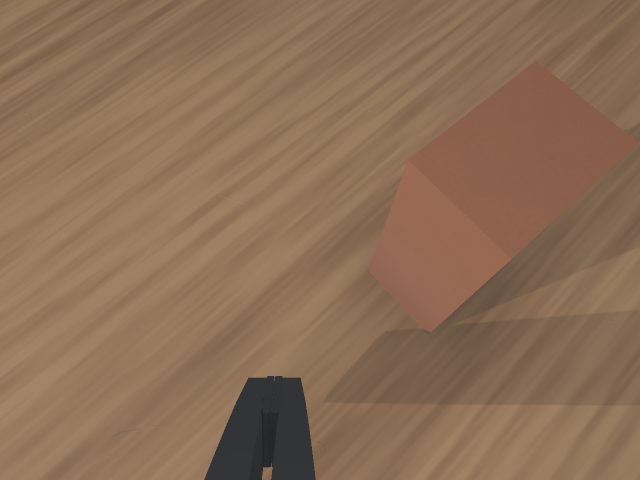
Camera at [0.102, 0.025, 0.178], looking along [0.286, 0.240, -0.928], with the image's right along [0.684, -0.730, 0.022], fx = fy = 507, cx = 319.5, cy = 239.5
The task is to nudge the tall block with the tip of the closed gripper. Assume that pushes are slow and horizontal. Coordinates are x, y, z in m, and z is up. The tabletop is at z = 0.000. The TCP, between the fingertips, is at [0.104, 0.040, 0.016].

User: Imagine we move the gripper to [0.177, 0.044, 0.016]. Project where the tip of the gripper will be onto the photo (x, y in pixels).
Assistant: [415, 232]

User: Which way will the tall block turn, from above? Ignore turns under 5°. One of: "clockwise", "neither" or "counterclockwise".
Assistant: clockwise

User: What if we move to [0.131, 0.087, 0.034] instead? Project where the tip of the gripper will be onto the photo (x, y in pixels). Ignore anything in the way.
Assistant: [226, 223]

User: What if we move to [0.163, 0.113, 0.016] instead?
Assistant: [247, 140]
